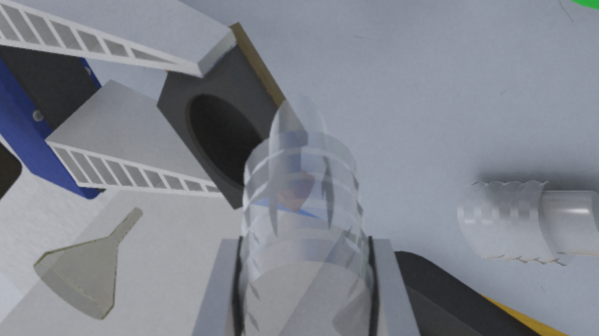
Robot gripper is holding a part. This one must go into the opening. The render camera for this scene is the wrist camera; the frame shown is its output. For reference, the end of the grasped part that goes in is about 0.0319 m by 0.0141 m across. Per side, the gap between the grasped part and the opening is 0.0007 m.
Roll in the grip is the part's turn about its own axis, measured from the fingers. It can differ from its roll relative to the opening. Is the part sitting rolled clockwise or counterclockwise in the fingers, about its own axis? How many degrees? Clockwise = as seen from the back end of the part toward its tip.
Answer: 0.1° clockwise
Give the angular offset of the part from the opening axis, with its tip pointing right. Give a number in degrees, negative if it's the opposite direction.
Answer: -2.8
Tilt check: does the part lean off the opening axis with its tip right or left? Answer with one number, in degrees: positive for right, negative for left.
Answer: -2.8
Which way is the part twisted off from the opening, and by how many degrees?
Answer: Clockwise, 27.2°
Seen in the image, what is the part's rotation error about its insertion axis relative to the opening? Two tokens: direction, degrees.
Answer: clockwise 27.2
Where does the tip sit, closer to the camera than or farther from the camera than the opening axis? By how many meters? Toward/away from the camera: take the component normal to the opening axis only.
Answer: 0.012 m closer
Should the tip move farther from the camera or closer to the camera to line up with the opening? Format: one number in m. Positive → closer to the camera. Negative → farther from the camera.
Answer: -0.012
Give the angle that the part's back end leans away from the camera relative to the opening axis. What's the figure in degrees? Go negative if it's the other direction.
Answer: 2.0
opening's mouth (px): [231, 146]
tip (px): [298, 147]
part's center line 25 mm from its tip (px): [302, 219]
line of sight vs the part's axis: 37.7°
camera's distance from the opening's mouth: 18.2 cm
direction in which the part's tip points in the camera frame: [-0.04, -0.61, 0.79]
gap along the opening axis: 0.014 m
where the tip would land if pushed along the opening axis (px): [299, 115]
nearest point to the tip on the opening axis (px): [225, 179]
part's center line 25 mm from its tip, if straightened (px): [296, 215]
